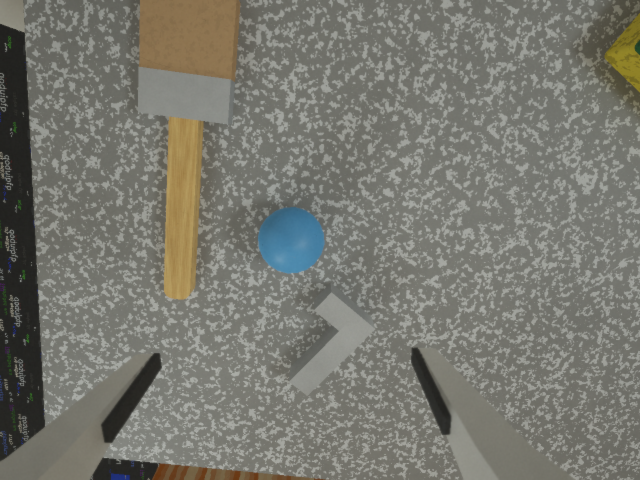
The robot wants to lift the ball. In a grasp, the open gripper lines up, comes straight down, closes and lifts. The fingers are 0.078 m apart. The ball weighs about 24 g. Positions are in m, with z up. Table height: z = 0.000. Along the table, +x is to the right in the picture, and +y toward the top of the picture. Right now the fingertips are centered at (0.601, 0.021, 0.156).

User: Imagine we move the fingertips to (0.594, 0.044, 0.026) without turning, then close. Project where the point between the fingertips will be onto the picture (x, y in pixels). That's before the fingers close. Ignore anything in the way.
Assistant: (289, 210)

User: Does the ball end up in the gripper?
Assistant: No

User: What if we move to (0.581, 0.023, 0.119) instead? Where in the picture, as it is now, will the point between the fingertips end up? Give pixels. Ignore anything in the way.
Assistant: (245, 304)

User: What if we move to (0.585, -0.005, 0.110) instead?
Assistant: (260, 354)

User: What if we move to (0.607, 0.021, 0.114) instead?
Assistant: (309, 302)

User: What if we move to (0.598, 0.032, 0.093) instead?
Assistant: (290, 262)

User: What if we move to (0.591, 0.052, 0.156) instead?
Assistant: (251, 264)

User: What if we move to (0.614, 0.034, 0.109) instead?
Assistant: (325, 269)

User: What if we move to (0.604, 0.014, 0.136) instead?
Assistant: (300, 345)

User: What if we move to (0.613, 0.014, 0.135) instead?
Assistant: (324, 343)
